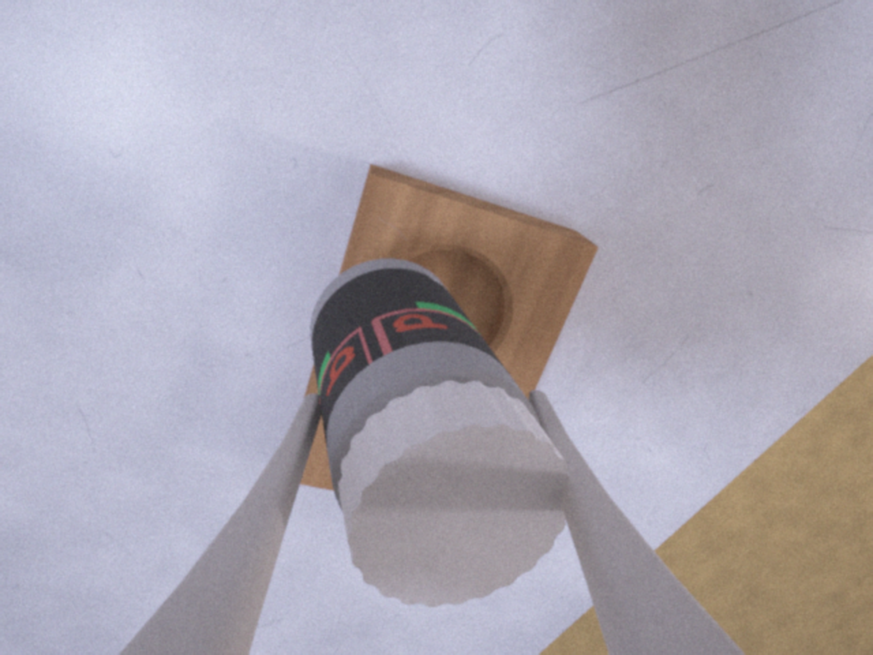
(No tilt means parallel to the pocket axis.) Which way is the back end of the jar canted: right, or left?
It's canted right.
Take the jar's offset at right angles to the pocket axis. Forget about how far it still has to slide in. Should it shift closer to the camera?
No
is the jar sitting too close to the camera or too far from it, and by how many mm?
too close to the camera, 9.7 mm
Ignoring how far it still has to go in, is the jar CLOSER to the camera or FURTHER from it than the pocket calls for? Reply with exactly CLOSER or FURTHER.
CLOSER
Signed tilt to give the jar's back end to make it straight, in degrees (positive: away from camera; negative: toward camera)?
-4°
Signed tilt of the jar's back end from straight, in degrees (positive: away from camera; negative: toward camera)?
+4°
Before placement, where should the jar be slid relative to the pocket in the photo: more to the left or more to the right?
It should be slid more to the right.
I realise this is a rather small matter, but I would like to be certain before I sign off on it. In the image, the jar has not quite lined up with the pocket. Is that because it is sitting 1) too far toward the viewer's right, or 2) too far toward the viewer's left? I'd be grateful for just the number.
2
